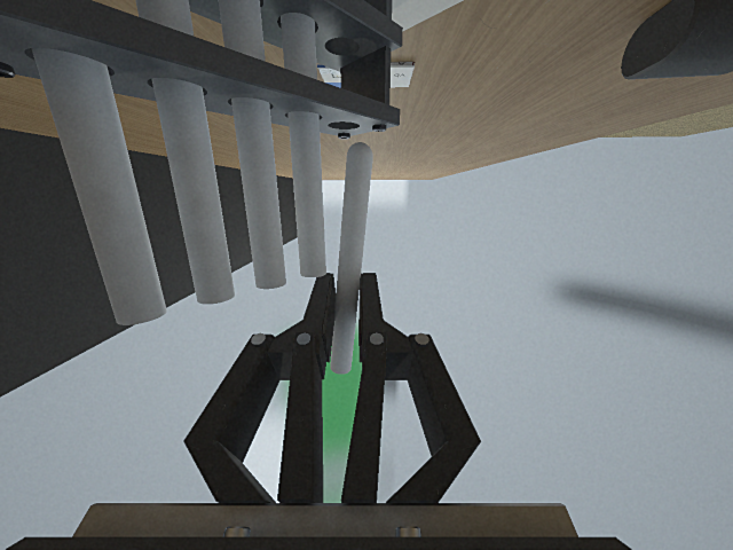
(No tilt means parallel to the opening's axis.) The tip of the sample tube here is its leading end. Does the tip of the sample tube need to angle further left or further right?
Further left
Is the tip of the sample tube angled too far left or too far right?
Too far right
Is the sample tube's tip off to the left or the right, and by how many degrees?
The right, 6°
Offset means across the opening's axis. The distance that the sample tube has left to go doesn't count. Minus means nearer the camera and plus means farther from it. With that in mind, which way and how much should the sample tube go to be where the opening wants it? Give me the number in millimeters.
+3.1 mm
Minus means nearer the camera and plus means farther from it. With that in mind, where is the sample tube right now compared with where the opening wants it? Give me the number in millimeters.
-3.1 mm
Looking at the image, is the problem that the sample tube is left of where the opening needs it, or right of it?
It's right of it.
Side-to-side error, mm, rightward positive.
6.6 mm
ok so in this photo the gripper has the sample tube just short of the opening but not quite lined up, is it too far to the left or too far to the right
too far to the right
